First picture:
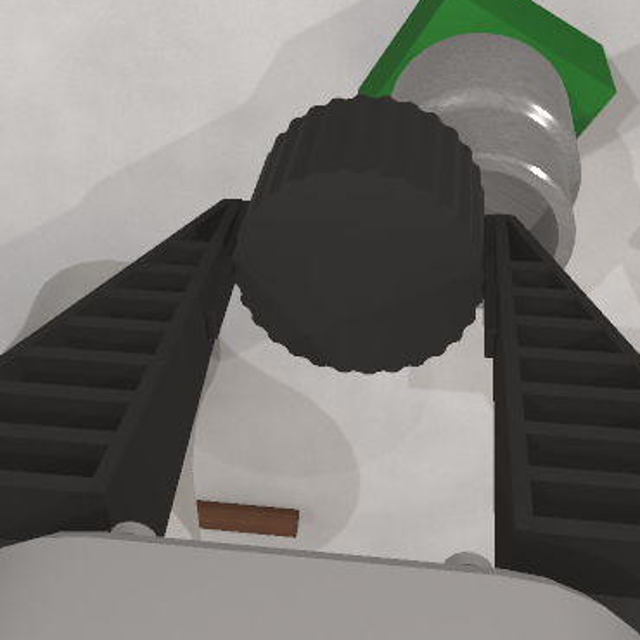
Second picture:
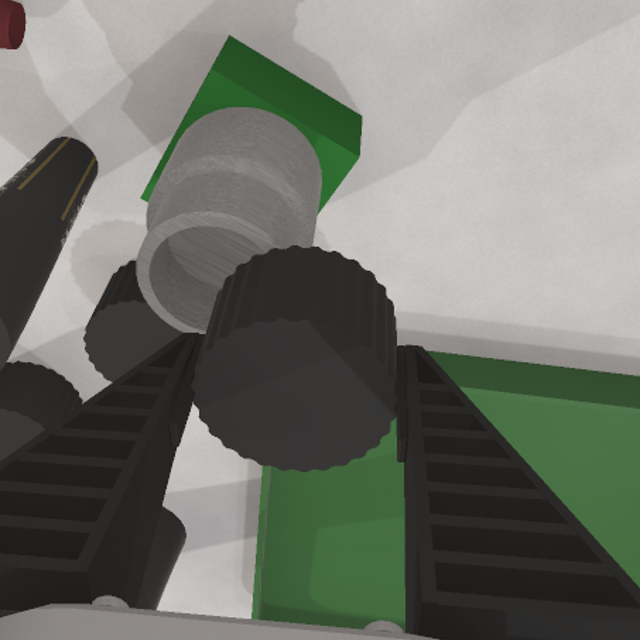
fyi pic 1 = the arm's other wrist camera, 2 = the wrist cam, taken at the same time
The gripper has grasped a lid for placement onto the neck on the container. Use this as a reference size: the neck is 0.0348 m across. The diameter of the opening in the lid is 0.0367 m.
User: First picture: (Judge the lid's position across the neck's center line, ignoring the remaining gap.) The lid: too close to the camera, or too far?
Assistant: Too close
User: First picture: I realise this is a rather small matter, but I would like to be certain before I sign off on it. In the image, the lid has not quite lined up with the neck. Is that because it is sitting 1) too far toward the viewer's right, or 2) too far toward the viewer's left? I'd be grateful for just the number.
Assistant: 2
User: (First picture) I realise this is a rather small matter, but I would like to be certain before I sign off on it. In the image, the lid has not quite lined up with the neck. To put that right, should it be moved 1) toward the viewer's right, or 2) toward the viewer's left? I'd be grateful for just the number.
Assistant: 1
